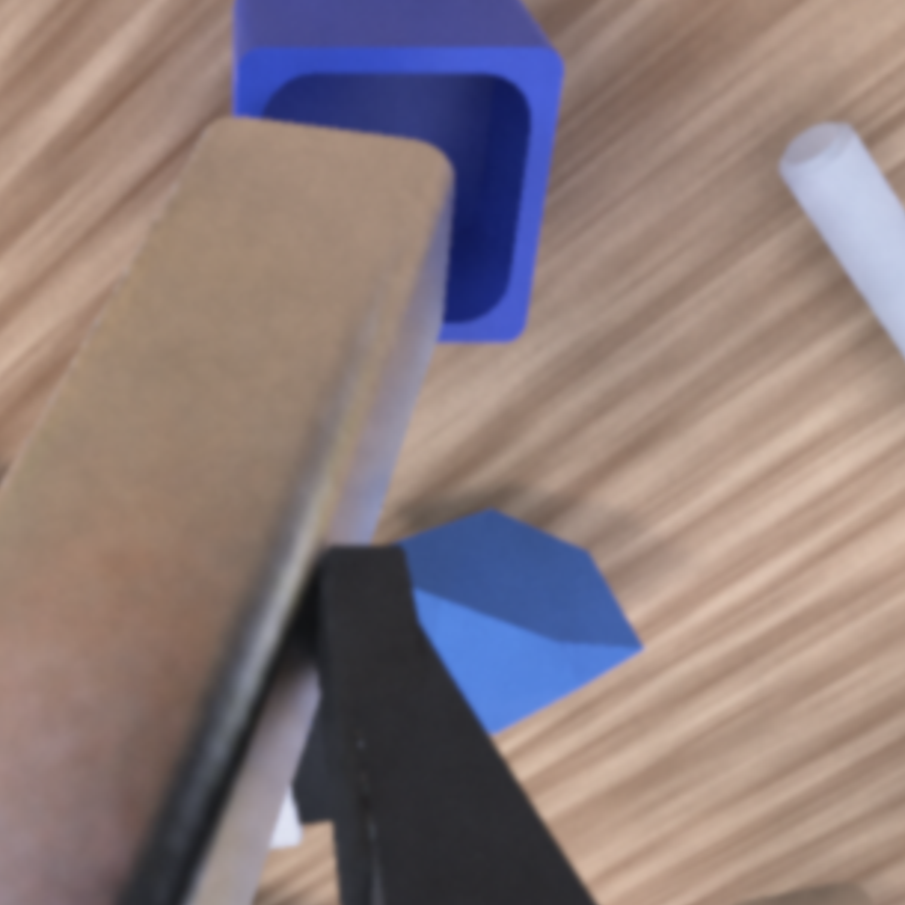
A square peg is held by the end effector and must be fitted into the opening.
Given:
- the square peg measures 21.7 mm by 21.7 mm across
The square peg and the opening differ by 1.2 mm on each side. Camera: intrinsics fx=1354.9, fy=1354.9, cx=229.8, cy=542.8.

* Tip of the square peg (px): (324, 238)
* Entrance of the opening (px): (389, 205)
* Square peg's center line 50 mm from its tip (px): (121, 699)
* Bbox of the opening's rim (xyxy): [256, 72, 539, 323]
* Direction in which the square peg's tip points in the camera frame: [0.30, -0.73, 0.61]
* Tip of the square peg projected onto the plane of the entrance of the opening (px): (318, 202)

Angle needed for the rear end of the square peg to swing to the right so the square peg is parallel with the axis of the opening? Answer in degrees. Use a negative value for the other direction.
21

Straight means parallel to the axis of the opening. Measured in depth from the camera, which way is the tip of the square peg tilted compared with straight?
Toward the camera

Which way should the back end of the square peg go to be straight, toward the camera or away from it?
Toward the camera, by 9°.

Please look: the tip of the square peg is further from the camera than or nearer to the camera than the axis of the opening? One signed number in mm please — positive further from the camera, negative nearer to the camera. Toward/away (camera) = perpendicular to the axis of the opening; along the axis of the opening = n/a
-1.9

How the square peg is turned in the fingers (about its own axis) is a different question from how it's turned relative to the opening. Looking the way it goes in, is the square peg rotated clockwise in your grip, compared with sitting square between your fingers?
No

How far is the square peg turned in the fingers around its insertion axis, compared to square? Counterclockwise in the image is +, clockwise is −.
2°
